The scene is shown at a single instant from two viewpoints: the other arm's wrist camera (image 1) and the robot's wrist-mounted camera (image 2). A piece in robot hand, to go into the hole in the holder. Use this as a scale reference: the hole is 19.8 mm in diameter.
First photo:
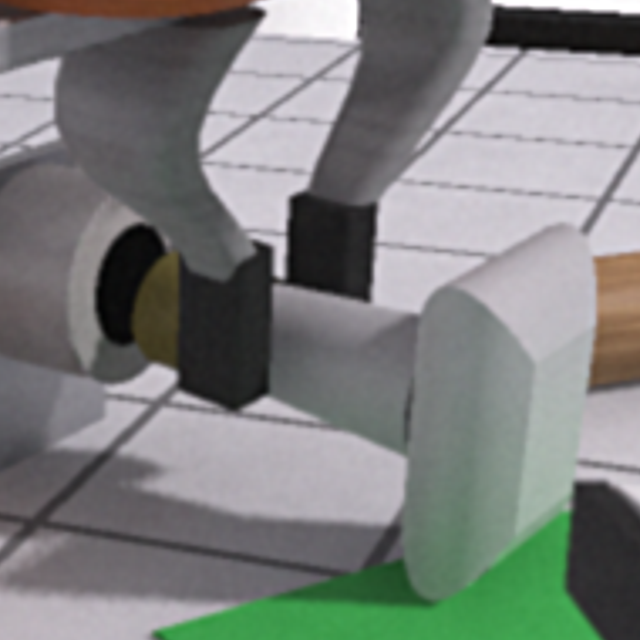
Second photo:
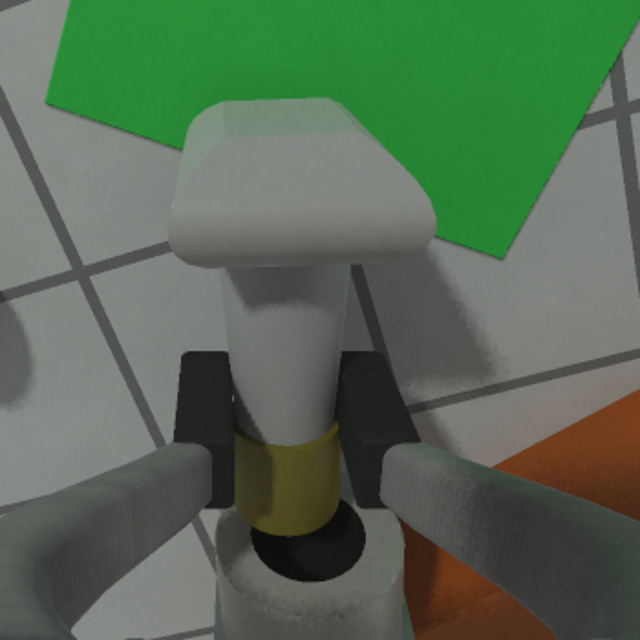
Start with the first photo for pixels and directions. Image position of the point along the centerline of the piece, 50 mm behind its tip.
(441, 393)

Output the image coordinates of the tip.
(168, 306)

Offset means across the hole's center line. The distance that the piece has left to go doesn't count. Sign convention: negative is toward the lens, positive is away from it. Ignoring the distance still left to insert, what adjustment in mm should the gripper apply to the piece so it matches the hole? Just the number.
-4.6

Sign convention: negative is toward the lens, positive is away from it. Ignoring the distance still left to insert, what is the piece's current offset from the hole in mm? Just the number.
4.6

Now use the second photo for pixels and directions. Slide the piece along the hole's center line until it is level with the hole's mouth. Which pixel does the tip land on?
(286, 516)

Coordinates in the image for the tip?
(285, 496)

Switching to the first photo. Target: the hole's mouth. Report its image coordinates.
(132, 284)

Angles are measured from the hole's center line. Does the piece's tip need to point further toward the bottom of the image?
Yes

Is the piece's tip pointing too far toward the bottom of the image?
No

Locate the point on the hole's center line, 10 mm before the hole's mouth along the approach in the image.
(184, 296)

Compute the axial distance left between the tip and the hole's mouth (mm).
4.5 mm

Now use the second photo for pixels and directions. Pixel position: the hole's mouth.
(307, 532)

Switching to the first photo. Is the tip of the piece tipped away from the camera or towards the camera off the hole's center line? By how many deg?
away, 1 deg

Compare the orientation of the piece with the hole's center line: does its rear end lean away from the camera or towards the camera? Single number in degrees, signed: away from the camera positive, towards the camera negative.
-1

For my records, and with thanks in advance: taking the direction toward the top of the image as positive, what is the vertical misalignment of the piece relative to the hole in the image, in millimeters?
-2.0 mm

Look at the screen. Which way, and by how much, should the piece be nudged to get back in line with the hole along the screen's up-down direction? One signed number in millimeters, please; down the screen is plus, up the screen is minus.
-2.0 mm

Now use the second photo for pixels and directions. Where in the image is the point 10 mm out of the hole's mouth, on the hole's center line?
(305, 487)

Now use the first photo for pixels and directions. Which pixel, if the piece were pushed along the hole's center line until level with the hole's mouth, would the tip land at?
(146, 300)

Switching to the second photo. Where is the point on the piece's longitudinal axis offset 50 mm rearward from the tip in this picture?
(283, 231)

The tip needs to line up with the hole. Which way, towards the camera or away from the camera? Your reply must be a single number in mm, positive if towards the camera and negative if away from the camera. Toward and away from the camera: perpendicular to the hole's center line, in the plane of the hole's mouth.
3.5

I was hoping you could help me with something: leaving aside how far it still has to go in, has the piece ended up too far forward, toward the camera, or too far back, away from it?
back

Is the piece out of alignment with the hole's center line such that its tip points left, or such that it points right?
left

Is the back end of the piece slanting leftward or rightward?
It slants rightward.

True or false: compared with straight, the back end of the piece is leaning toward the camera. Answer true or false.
false
